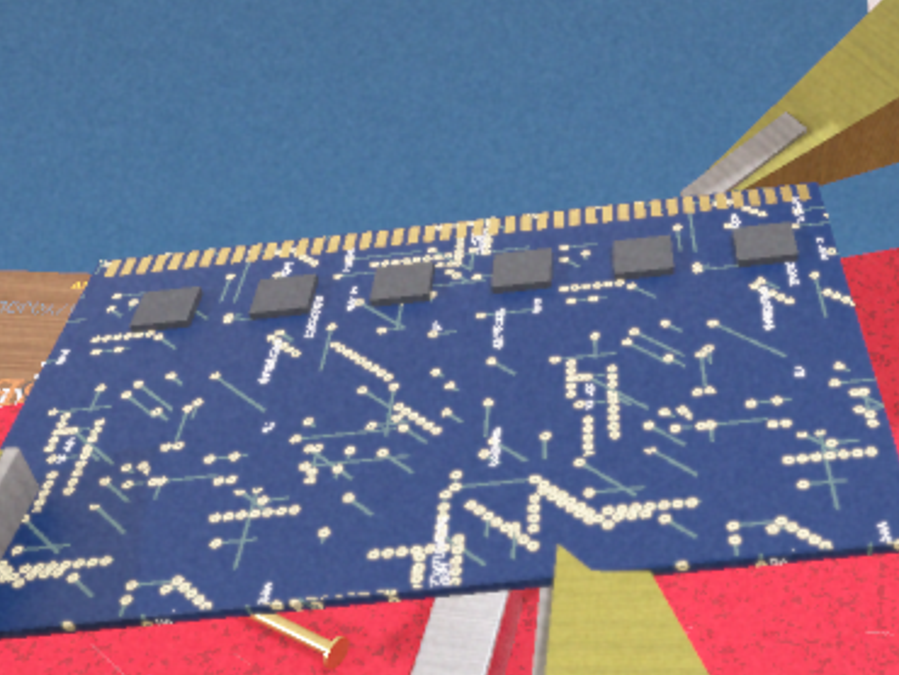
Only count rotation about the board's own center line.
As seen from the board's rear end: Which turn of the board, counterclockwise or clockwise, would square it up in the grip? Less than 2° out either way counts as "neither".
clockwise
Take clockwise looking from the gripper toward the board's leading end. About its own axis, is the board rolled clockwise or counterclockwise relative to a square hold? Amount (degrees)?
7° counterclockwise
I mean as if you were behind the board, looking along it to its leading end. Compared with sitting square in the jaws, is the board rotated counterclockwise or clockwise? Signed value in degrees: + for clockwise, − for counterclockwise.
-7
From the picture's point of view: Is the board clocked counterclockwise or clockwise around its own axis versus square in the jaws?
counterclockwise
